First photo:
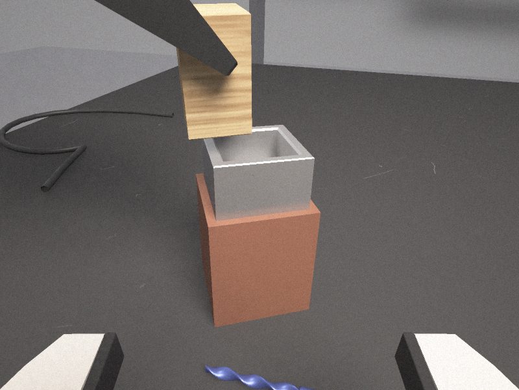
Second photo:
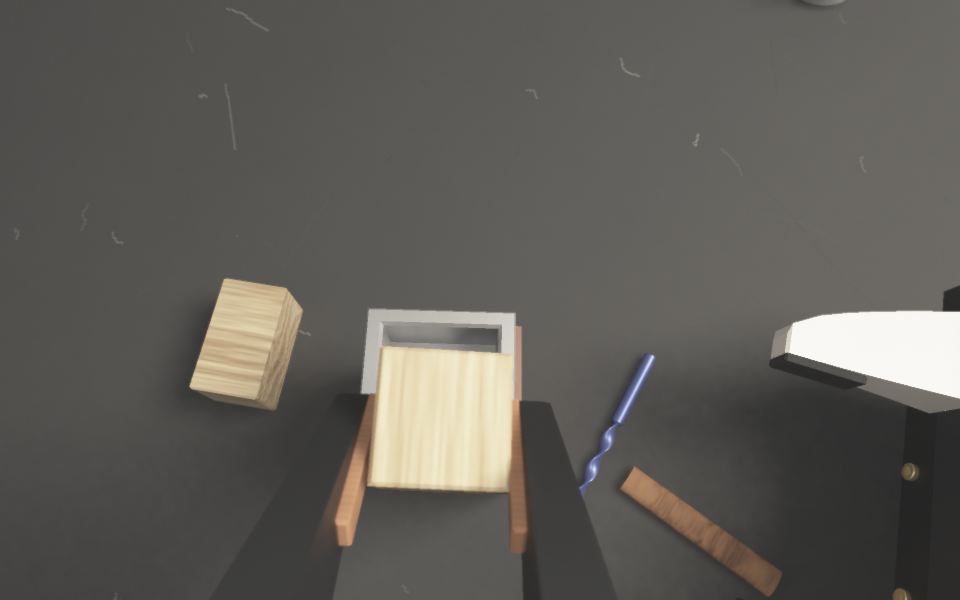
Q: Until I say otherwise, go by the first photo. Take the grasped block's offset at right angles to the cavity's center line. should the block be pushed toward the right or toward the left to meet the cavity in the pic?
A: toward the right
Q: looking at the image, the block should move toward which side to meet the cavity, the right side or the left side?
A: the right side
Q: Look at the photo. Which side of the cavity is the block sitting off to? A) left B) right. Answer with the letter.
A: A
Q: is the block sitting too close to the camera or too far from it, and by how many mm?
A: too close to the camera, 3.6 mm
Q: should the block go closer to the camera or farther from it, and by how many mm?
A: farther from the camera, 3.6 mm
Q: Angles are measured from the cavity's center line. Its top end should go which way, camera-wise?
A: Away from the camera.
